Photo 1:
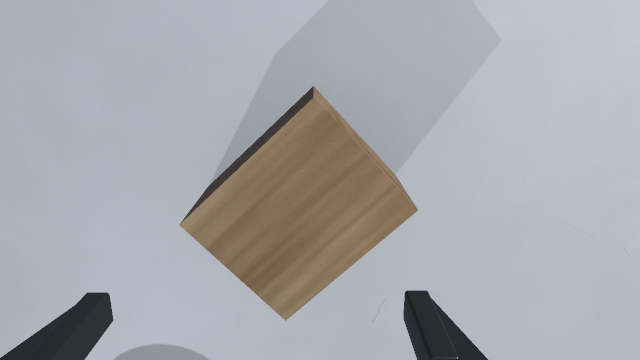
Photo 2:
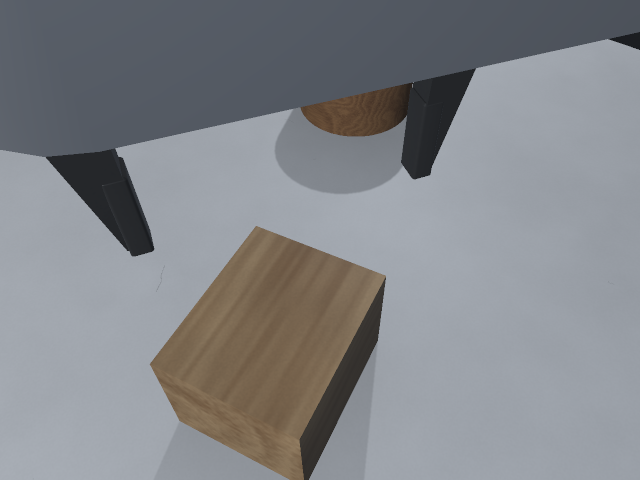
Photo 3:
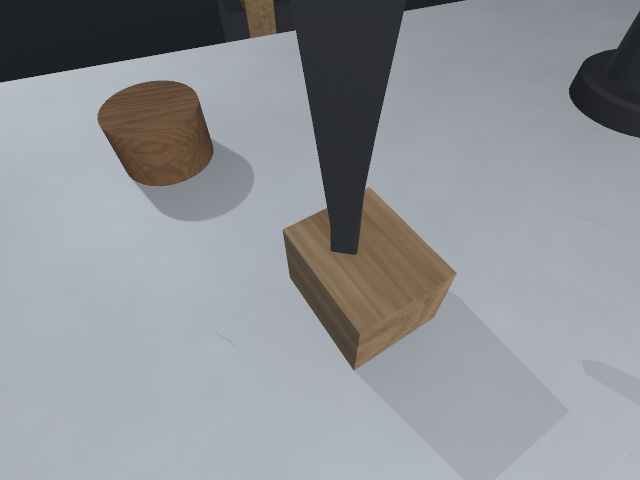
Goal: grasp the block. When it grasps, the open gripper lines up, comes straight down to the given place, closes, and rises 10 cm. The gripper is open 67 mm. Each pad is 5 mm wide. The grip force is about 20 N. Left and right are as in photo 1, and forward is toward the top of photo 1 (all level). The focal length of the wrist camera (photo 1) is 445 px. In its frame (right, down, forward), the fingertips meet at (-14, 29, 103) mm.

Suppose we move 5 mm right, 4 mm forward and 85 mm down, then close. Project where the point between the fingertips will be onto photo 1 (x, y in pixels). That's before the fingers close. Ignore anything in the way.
(295, 181)

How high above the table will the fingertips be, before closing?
-5 mm

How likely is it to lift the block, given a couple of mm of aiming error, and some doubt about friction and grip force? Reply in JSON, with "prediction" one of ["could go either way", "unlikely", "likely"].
{"prediction": "unlikely"}

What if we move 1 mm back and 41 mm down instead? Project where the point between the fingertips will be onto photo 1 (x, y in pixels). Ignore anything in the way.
(273, 237)

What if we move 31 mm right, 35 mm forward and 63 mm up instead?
(559, 355)
